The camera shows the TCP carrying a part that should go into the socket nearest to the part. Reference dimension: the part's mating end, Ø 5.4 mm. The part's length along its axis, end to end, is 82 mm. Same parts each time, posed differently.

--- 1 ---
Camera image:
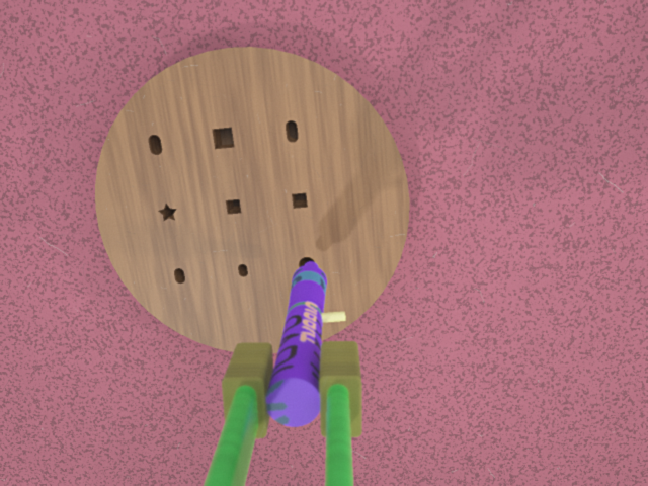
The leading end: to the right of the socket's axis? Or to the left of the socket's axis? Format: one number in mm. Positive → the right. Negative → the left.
+2
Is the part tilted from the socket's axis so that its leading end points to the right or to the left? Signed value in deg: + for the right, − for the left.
0
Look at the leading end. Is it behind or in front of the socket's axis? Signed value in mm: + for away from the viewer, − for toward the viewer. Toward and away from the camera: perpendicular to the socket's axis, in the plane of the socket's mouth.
-3
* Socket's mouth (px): [306, 265]
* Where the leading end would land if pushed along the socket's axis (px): [312, 258]
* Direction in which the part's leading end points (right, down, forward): [0.02, -0.29, 0.96]

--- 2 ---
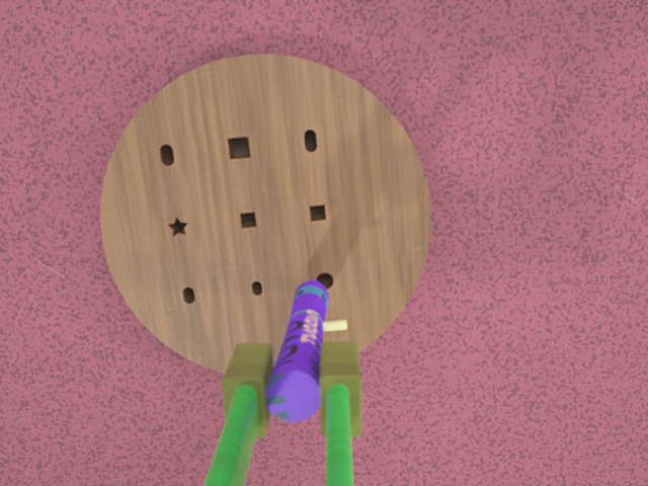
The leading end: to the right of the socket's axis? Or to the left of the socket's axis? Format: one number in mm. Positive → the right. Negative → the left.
-4
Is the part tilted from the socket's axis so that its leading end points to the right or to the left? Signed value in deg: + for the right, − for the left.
+4
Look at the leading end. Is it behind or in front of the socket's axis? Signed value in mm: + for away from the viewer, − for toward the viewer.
+2
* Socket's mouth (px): [324, 281]
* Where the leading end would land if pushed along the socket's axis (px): [313, 286]
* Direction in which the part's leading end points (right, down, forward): [0.03, -0.19, 0.98]

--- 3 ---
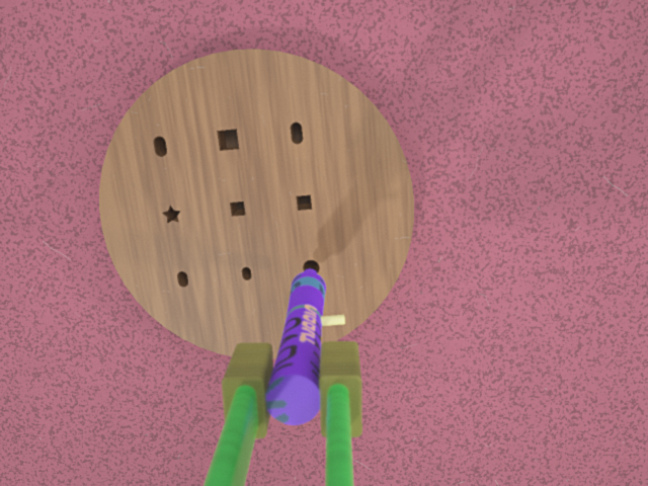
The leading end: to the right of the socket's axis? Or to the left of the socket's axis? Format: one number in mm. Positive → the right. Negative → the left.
0
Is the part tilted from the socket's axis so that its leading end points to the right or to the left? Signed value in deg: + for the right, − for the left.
0
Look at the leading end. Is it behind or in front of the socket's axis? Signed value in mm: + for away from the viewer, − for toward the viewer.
0
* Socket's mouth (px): [311, 268]
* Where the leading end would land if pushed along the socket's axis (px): [311, 268]
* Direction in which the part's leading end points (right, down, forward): [0.02, -0.25, 0.97]

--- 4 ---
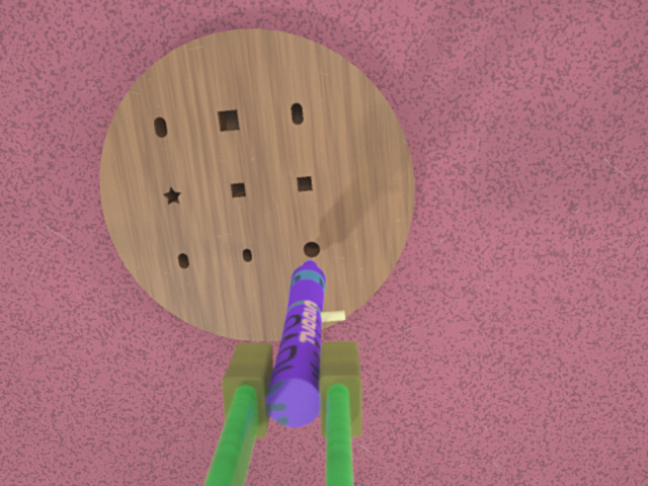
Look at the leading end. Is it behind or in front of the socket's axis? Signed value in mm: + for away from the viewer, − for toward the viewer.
+3
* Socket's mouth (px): [311, 249]
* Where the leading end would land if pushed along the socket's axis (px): [311, 257]
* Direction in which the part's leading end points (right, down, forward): [0.02, -0.30, 0.95]

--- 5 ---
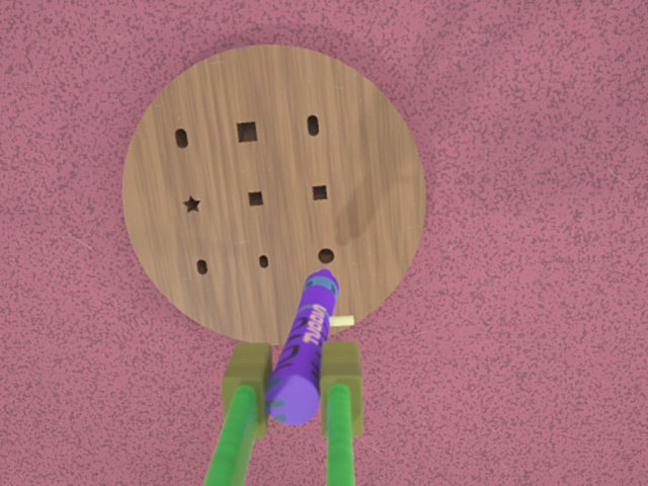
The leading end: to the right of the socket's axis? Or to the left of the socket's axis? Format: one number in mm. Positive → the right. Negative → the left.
0
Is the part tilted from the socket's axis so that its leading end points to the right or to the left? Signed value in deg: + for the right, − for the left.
+4
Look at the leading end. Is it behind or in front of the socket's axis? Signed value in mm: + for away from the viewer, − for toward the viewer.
+2
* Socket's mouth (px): [326, 256]
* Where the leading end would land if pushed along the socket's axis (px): [325, 261]
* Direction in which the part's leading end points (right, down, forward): [0.08, -0.25, 0.96]

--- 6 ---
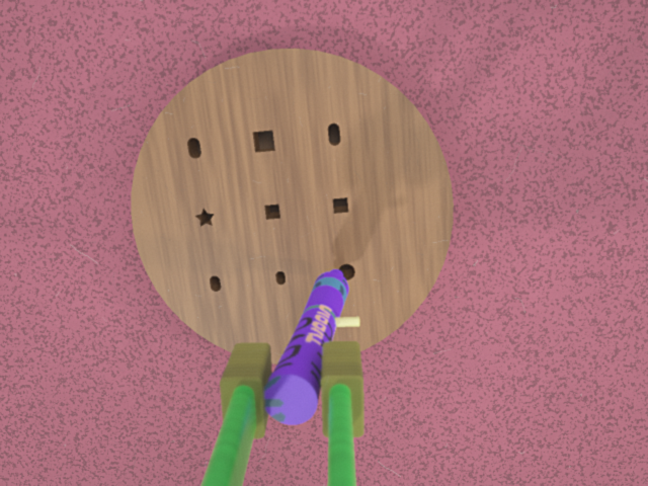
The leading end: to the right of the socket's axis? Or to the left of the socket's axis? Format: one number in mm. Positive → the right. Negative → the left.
-4
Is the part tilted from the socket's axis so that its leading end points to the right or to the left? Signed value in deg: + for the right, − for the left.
+7
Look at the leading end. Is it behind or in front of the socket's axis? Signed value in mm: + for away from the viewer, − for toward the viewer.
-1
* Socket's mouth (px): [346, 272]
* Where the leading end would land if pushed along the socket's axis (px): [335, 271]
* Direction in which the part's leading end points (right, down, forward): [0.14, -0.25, 0.96]
